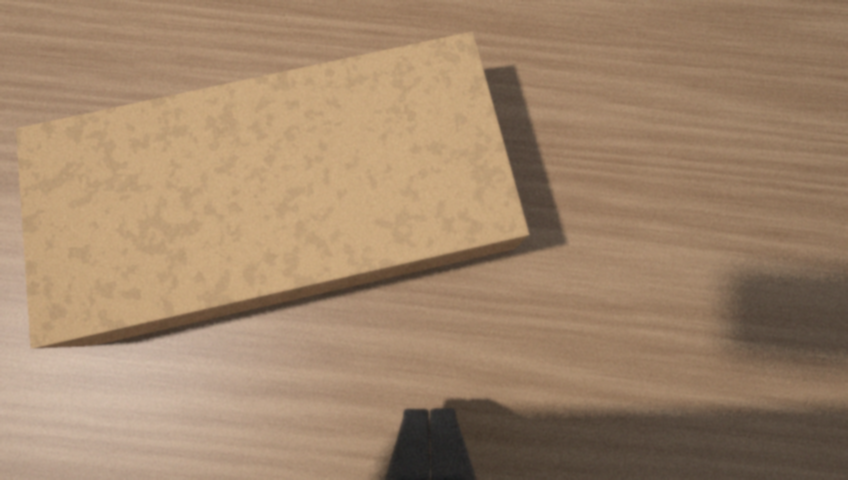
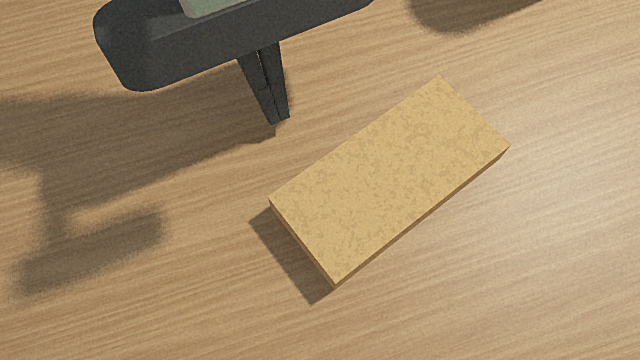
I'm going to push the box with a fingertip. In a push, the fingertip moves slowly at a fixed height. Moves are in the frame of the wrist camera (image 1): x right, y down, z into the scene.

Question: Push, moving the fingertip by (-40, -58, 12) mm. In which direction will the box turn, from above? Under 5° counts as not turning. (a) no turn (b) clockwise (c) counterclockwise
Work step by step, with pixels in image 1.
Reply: The push goes from (429, 436) to (293, 220).
In image 1, it goes mostly up.
The center of mass is at (277, 191).
The push's line passes through the center of mass.
Pushing up, through the center of mass, slides it with almost no turn.
Answer: a
